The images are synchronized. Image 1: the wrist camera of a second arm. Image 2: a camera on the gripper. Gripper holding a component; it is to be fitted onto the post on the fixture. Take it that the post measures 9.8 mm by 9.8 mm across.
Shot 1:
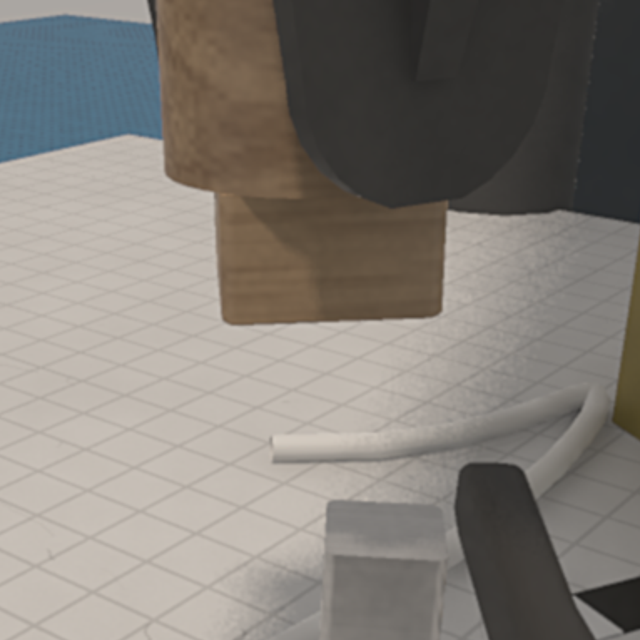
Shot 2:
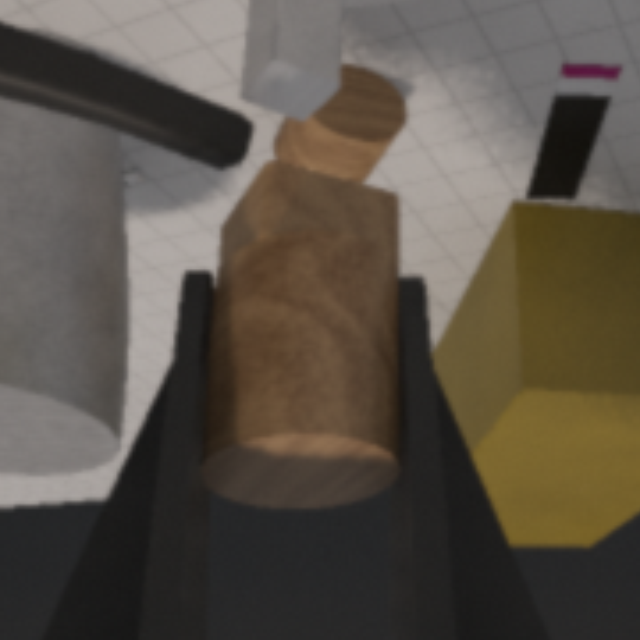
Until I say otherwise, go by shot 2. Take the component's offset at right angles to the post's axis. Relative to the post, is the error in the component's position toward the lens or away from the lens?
Toward the lens
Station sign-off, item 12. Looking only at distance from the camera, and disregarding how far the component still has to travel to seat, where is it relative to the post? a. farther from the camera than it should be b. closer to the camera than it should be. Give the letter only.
b
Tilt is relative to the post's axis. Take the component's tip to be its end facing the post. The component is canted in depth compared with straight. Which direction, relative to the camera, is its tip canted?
Away from the camera
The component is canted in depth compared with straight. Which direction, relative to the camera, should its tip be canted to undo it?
Toward the camera
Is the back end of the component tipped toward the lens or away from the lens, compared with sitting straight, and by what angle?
Toward the lens, 2°
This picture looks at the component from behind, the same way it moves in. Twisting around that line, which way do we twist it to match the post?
Clockwise.
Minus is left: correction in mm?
-3 mm
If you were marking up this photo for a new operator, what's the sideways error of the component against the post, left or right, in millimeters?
Right, 3 mm
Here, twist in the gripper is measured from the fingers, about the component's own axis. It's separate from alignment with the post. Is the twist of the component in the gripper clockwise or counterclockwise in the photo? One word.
clockwise
